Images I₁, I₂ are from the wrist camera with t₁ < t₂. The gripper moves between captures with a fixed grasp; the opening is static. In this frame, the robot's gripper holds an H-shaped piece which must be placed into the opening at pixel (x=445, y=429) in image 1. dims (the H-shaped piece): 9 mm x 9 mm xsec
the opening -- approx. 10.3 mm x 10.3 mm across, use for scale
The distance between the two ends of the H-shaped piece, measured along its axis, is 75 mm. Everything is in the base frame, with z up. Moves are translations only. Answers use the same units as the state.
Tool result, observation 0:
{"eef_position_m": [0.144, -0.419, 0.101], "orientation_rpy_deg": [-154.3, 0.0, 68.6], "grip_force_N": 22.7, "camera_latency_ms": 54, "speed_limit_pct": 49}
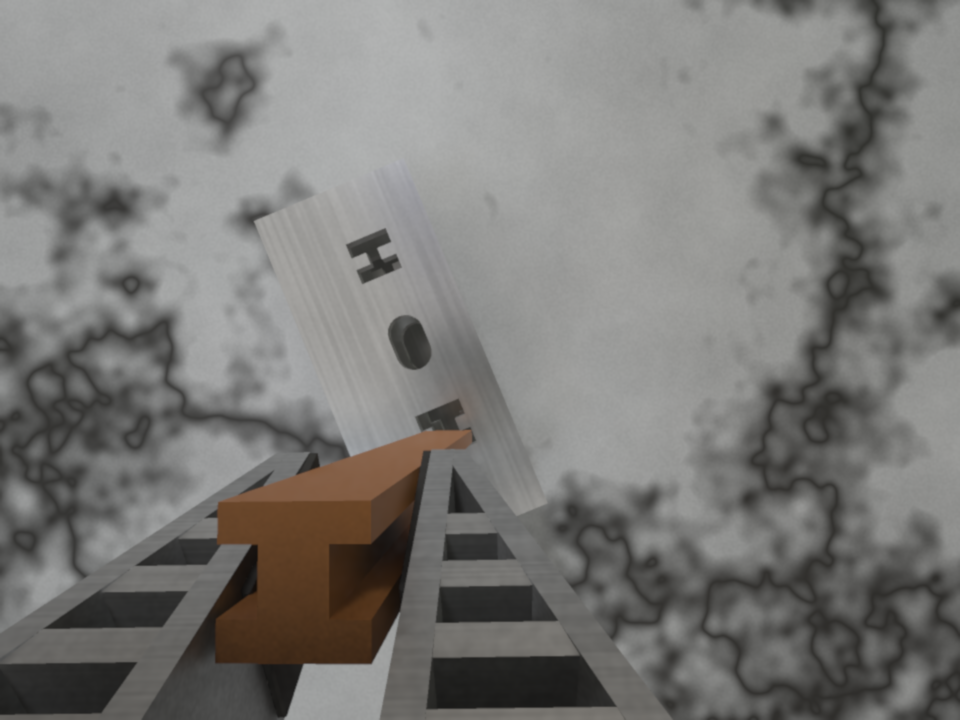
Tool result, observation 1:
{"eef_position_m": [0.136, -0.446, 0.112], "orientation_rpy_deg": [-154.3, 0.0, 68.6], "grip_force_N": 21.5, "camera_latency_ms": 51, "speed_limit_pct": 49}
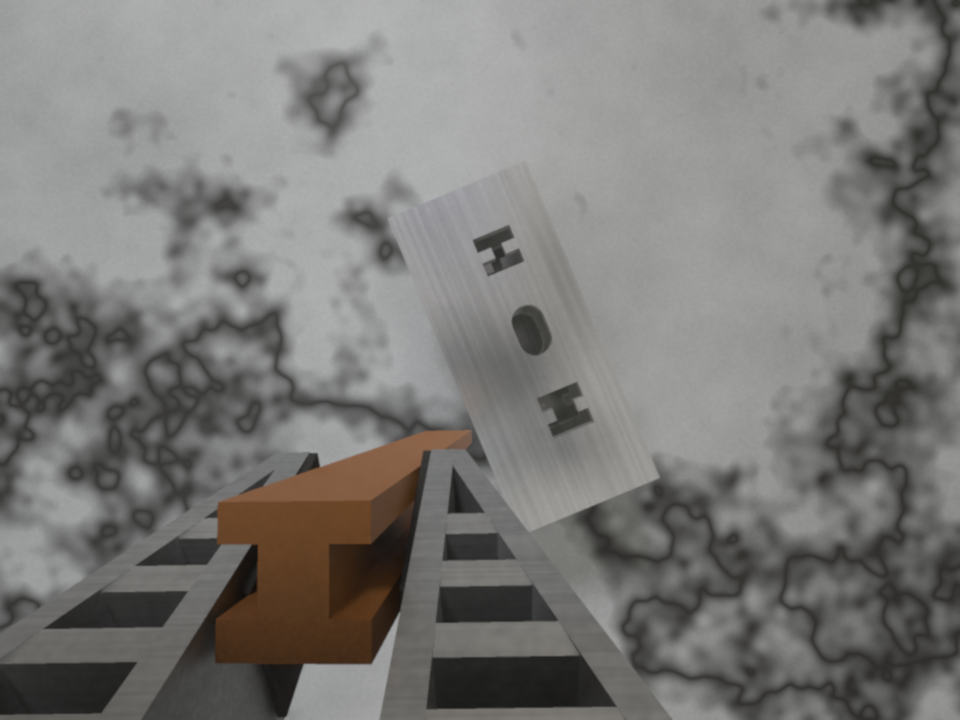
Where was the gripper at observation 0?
[0.144, -0.419, 0.101]

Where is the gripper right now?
[0.136, -0.446, 0.112]
